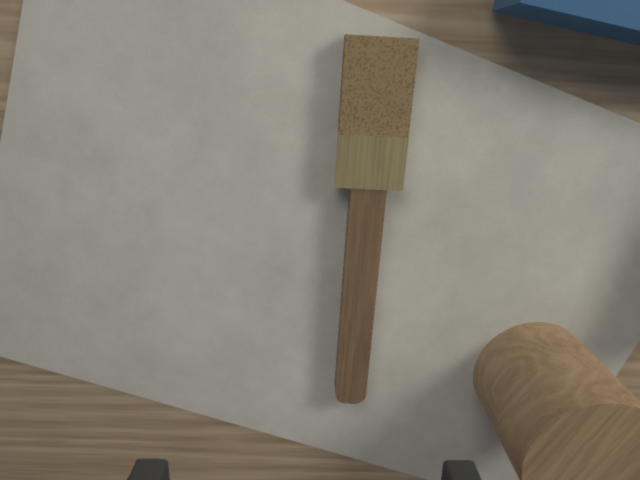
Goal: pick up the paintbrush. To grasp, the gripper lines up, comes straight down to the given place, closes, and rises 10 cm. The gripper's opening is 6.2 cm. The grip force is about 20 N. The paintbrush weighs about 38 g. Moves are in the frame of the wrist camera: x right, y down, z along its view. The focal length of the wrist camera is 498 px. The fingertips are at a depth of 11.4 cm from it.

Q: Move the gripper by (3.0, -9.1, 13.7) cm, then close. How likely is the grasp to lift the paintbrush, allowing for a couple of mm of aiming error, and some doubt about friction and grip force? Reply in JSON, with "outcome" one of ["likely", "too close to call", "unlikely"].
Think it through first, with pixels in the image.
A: Open fingertips: (311, 163) and (434, 166)
Their height above the table: 0.6 cm
Way in: clear.
The fingers overlap it by 0.7 cm from their tips.
Width at the pads: 3.3 cm
Once gripped, the pads press on it head-on.
Weight: about 38 g
Center of mass: (365, 212), 2.5 cm horizontally from the middle of where it's gripped
The pads can hold that.
Answer: {"outcome": "likely"}

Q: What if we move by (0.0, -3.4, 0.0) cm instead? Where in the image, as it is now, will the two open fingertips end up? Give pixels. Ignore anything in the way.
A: (169, 320) and (441, 323)

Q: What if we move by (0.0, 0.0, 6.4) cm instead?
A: (224, 387) and (397, 388)

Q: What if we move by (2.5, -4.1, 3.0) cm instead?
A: (287, 281) and (501, 283)

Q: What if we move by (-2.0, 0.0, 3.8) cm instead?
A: (140, 412) and (344, 414)
